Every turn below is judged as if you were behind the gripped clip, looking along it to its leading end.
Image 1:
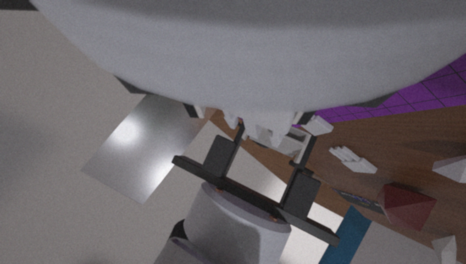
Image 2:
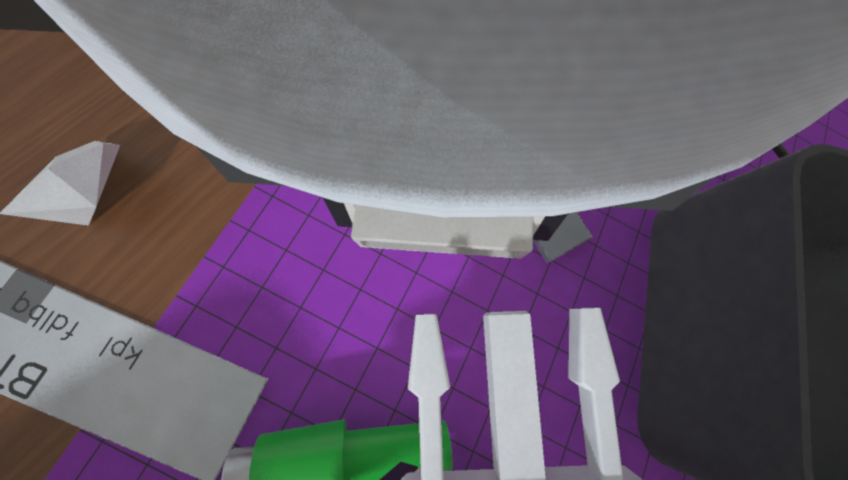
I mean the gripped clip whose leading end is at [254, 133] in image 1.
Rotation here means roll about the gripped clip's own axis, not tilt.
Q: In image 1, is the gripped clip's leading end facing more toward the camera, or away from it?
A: away
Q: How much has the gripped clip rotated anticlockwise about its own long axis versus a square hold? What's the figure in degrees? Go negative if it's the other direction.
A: -23
